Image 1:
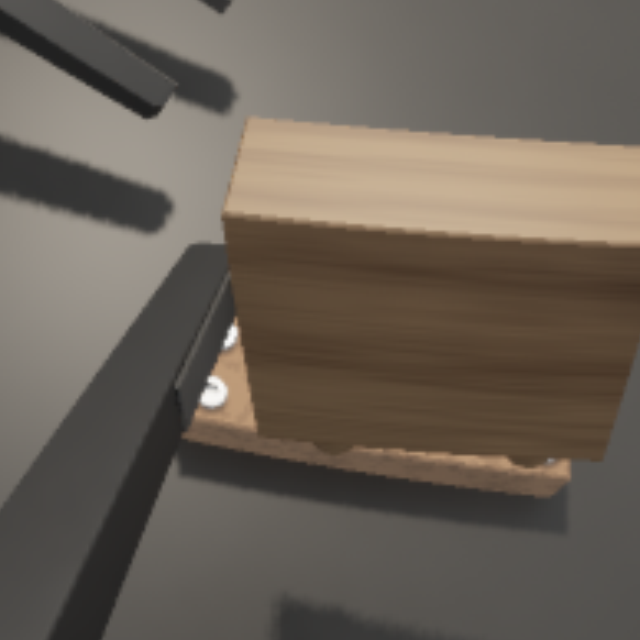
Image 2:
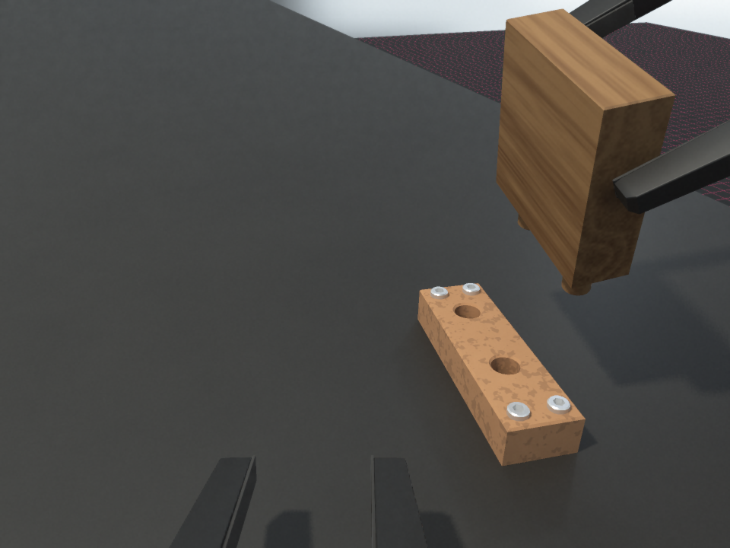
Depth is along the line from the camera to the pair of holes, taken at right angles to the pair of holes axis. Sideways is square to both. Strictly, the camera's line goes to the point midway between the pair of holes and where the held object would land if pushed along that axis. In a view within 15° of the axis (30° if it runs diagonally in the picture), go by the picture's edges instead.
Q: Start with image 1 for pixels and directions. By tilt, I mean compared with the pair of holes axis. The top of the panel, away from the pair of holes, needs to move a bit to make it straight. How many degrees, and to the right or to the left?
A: 15° to the right

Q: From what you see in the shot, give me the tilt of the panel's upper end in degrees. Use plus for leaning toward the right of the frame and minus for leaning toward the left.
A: -15°

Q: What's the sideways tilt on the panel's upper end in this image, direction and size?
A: Left, 15°

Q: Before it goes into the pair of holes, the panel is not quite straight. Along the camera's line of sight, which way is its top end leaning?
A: Away from the camera

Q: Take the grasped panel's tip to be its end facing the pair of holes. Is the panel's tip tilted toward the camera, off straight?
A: Yes.

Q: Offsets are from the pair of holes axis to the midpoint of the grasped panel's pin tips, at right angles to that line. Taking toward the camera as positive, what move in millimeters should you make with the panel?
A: -16.8 mm

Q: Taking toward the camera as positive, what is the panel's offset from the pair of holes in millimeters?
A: 16.8 mm

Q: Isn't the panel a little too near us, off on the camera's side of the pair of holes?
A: Yes
